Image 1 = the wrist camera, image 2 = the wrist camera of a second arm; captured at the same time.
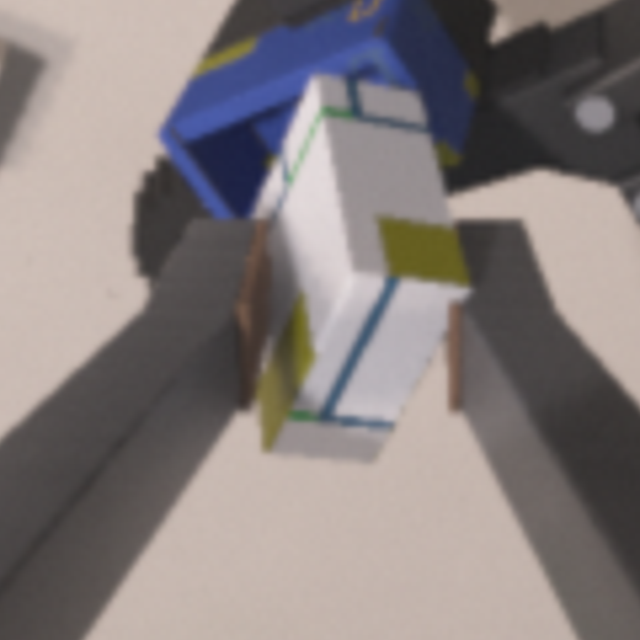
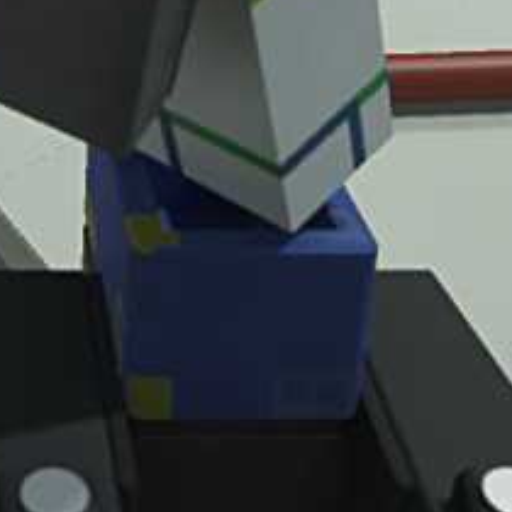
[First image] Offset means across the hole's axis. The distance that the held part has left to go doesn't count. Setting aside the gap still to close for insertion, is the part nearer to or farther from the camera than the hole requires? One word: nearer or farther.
nearer
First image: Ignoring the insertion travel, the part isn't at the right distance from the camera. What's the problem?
It's too close to the camera.
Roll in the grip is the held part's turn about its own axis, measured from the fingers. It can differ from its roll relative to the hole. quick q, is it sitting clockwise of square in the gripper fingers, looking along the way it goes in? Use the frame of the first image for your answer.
yes
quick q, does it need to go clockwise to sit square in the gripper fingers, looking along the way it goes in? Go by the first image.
no
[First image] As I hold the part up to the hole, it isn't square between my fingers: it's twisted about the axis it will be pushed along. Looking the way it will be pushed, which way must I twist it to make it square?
Counterclockwise
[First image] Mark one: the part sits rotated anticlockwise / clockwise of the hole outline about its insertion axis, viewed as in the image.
anticlockwise
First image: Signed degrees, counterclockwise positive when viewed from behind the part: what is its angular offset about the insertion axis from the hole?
+38
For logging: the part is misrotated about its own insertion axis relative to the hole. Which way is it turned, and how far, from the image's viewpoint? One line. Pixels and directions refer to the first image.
counterclockwise 38 degrees
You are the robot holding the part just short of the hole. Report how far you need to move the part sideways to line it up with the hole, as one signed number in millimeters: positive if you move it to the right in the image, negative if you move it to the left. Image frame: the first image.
-3.2 mm
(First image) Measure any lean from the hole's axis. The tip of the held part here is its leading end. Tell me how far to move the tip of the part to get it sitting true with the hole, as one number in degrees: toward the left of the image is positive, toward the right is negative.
-21°
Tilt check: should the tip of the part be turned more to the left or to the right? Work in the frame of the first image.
right
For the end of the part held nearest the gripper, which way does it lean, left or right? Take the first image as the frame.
right
